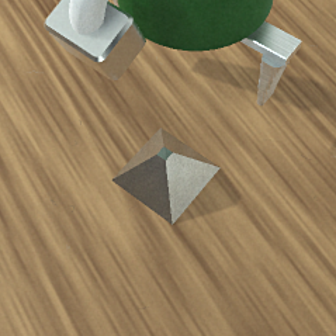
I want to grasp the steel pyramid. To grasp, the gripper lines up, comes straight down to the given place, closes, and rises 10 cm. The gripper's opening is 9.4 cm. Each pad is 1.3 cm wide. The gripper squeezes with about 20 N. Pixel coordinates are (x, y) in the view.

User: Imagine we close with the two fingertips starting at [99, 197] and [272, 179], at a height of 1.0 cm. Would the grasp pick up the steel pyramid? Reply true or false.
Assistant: false
